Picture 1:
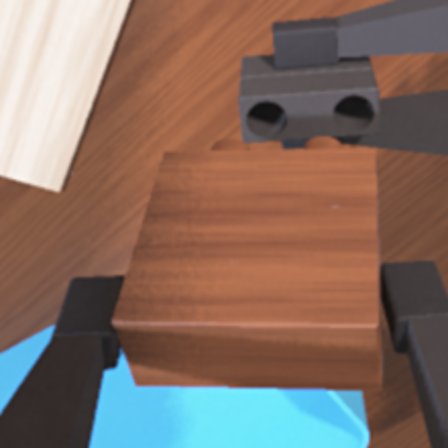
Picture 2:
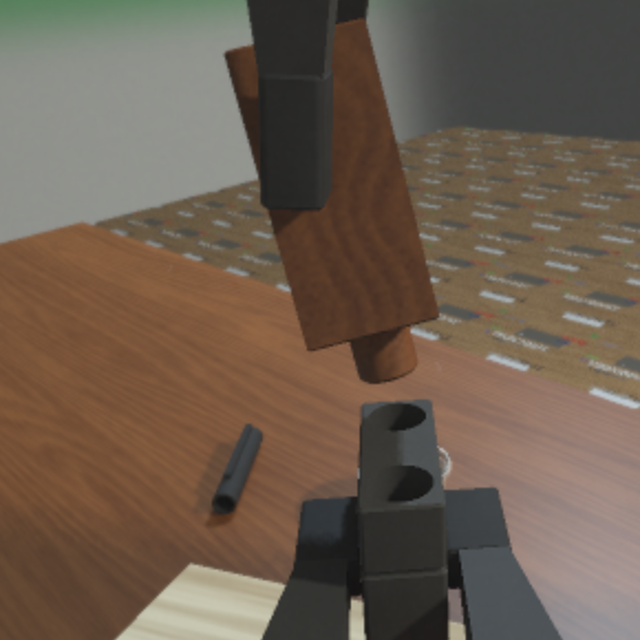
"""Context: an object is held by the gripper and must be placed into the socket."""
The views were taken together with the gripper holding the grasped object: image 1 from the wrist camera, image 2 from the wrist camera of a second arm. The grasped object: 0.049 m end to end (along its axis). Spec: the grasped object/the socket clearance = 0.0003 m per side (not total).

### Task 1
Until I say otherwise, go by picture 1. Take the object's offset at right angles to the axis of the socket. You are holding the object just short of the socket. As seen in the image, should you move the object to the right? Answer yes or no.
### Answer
Yes
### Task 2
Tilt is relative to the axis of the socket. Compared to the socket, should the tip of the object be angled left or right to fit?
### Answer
Left.
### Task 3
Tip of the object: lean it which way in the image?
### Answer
Left
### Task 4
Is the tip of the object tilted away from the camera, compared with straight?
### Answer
No
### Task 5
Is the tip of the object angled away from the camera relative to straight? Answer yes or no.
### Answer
no
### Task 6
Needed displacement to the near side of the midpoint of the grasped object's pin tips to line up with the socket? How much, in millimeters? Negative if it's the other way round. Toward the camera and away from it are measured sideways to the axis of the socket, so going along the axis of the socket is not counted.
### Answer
1.0
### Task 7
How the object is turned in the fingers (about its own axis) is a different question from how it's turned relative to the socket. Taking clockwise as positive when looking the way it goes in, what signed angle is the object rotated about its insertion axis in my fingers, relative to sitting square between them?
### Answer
-6°
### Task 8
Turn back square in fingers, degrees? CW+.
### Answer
+6°
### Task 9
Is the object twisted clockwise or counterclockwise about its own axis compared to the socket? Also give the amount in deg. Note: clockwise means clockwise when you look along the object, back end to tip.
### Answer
counterclockwise, 1°
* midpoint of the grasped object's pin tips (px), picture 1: (277, 150)
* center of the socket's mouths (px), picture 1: (310, 116)
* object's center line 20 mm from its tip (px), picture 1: (267, 222)
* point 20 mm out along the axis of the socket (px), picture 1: (314, 164)
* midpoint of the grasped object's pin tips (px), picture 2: (388, 353)
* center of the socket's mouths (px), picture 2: (398, 447)
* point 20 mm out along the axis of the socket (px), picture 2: (392, 325)
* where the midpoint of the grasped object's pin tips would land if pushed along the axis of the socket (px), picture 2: (391, 423)
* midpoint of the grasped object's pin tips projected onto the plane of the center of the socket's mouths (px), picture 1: (277, 122)
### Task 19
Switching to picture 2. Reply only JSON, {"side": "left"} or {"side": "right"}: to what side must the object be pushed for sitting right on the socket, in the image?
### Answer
{"side": "right"}
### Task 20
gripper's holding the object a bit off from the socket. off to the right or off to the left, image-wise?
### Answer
to the left
